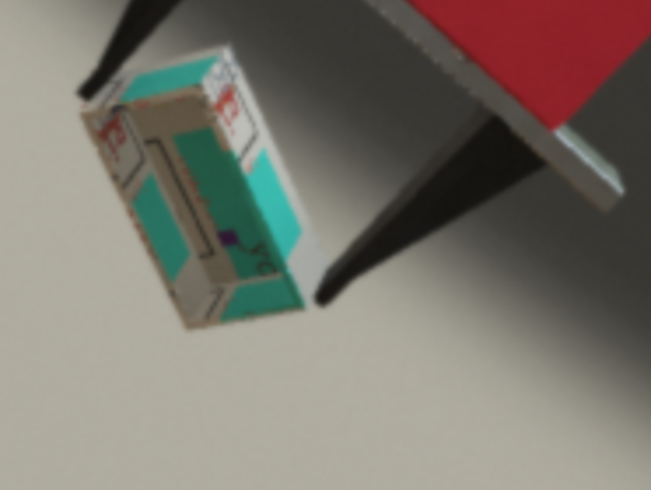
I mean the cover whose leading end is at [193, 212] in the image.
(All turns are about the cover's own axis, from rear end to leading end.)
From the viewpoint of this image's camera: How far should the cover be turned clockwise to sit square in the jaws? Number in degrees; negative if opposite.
-28
